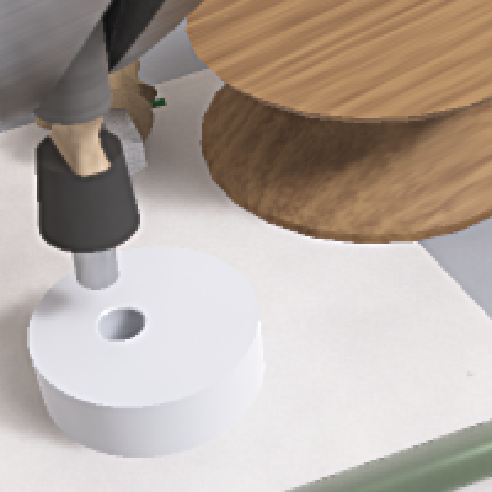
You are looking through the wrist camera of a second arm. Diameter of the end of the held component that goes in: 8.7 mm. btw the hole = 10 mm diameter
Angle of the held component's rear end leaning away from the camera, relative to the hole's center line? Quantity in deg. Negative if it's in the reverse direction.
2
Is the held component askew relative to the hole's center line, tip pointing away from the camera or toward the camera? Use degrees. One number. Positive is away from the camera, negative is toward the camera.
-2
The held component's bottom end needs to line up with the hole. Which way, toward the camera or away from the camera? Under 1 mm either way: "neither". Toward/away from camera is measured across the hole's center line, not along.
toward
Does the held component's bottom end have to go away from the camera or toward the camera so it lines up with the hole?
toward
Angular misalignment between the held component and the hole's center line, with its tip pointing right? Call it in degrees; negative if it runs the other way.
-3
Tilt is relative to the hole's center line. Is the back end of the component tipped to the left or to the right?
right
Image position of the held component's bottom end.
(97, 277)
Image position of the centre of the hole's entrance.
(120, 323)
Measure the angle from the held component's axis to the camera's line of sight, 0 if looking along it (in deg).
52 degrees
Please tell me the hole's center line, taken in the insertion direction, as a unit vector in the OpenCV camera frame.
[0.03, 0.70, 0.72]
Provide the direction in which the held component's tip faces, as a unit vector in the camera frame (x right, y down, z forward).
[-0.02, 0.73, 0.68]
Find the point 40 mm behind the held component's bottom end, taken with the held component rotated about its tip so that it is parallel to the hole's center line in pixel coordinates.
(60, 112)
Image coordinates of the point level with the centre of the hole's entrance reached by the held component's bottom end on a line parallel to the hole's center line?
(106, 315)
